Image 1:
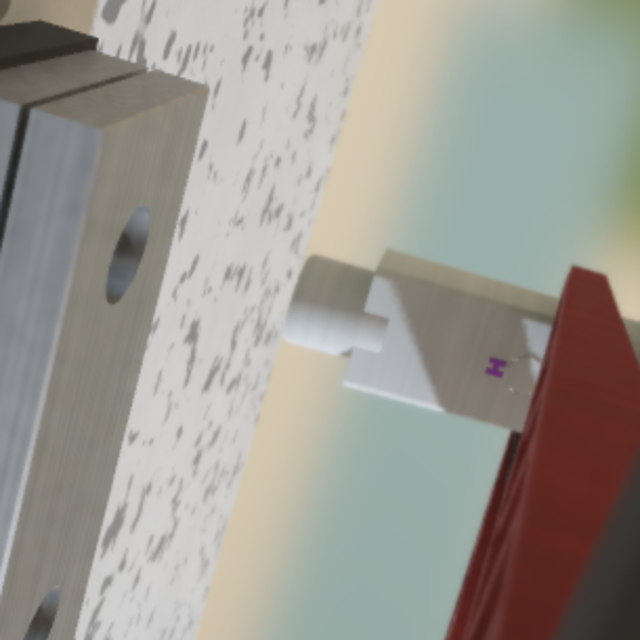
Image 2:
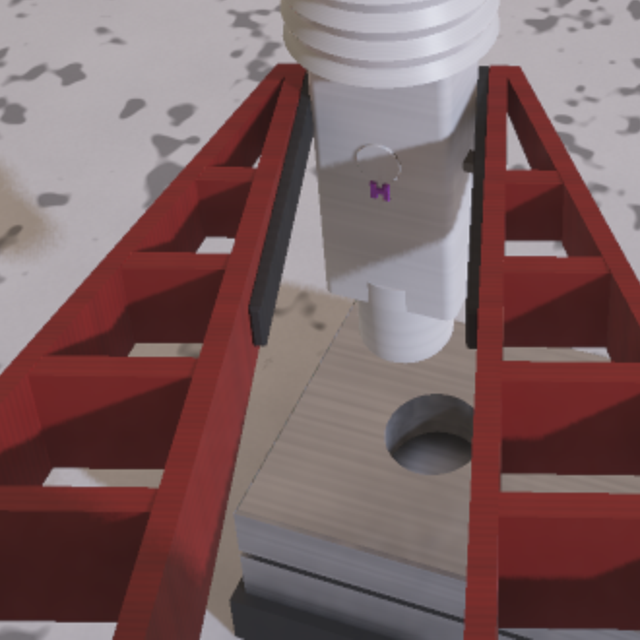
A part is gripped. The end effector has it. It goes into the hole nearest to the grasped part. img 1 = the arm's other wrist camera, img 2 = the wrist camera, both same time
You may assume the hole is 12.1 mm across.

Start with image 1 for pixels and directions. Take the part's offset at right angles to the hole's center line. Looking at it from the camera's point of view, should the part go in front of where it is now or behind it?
behind

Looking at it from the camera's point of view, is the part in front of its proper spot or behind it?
front

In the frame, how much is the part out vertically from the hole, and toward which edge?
0.7 mm, toward the top edge
